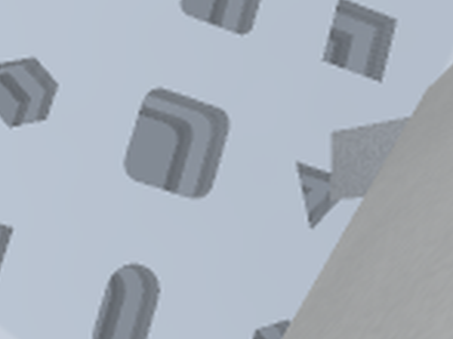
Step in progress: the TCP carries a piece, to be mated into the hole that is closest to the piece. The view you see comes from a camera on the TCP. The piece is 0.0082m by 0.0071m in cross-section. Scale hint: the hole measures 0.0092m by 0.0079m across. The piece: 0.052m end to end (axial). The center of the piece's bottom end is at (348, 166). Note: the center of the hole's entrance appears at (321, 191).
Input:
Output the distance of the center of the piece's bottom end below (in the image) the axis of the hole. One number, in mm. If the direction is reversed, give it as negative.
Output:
-2.5
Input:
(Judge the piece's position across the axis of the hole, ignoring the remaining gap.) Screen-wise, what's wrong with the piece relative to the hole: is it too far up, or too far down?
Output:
It's too far up on the screen.
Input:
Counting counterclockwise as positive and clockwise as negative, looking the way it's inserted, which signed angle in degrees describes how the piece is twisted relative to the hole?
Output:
-14°
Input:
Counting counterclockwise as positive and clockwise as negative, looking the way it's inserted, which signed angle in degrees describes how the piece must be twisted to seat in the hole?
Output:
14°
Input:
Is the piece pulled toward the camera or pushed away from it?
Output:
pulled
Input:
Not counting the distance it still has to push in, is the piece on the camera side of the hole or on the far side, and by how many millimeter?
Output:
On the camera side, 2.3 mm.
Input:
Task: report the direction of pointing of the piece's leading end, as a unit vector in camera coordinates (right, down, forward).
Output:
[-0.47, 0.23, 0.85]
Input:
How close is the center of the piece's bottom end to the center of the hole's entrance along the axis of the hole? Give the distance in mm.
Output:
14.2 mm
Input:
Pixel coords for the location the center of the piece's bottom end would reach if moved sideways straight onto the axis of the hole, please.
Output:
(368, 184)
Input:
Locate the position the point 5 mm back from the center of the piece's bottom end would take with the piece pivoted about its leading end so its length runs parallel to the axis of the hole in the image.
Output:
(365, 163)
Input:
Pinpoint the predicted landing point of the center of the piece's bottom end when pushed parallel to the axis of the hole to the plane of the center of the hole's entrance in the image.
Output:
(302, 174)
